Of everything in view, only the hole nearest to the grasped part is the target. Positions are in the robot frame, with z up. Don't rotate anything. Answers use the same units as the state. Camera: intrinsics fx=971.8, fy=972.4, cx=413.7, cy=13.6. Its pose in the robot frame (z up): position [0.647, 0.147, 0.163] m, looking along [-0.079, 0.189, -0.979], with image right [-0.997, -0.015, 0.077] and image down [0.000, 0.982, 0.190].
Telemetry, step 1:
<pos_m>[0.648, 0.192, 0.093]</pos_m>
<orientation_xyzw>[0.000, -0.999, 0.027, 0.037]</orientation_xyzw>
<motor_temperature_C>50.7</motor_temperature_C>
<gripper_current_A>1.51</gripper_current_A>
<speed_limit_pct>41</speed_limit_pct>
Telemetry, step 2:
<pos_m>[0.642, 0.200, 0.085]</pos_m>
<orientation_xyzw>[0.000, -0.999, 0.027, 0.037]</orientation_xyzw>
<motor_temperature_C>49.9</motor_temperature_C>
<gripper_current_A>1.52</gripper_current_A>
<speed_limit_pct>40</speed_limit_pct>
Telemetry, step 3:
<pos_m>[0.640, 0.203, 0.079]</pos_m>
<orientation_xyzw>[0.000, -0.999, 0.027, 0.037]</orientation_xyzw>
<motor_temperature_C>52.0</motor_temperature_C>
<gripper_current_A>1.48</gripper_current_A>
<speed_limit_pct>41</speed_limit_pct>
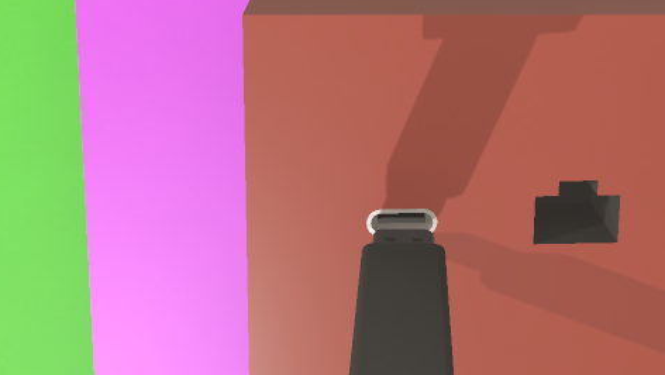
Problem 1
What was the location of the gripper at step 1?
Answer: [0.648, 0.192, 0.093]

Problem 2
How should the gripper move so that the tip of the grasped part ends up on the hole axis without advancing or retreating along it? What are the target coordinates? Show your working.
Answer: Now at [0.640, 0.203, 0.079]
Move by [0.000, -0.001, 0.000]
x: 0.640 + 0.000 = 0.640
y: 0.203 - 0.001 = 0.202
z: 0.079 + 0.000 = 0.079
Answer: [0.640, 0.202, 0.079]

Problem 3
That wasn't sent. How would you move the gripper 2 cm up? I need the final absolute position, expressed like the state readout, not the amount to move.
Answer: [0.640, 0.203, 0.099]

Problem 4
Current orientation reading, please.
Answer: [0.000, -0.999, 0.027, 0.037]
